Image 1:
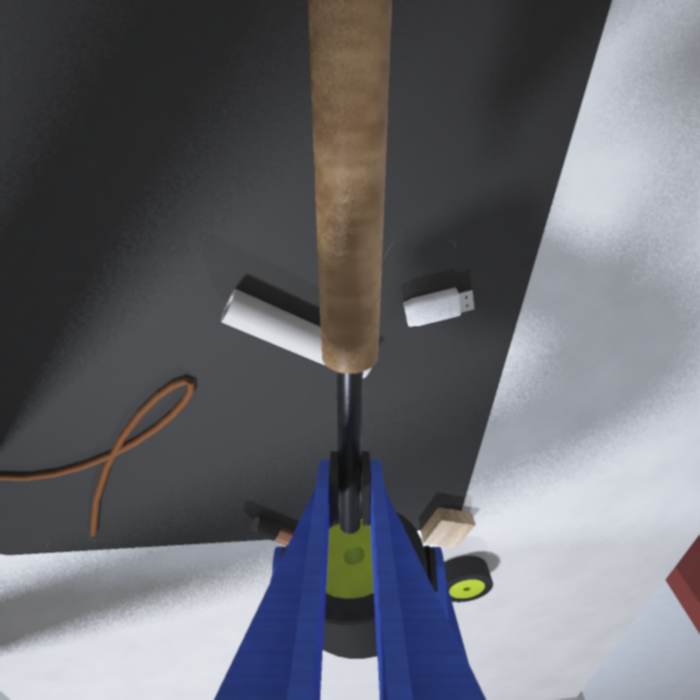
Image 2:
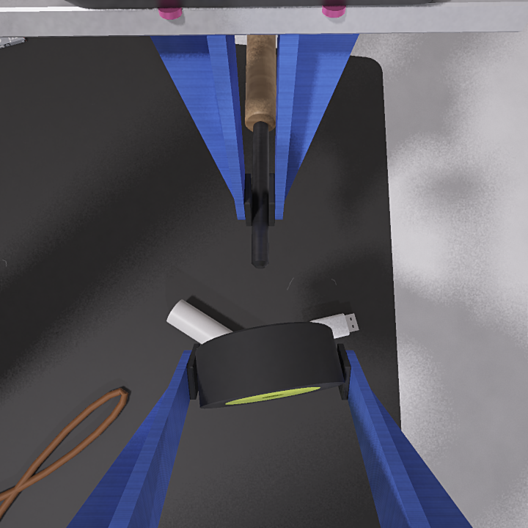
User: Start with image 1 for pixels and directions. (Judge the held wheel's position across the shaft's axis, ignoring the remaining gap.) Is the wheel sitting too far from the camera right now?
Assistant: Yes
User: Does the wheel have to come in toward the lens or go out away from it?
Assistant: in
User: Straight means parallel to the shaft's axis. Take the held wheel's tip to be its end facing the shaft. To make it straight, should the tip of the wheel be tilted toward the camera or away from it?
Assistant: The tip should be tilted 5° toward the camera.
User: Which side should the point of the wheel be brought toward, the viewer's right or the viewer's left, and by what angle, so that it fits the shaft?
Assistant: The viewer's right, 9°
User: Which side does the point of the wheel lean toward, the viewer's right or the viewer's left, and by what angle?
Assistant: The viewer's left, 9°
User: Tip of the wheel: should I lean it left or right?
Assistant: Right.
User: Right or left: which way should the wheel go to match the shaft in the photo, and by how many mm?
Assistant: Left, 1.5 mm
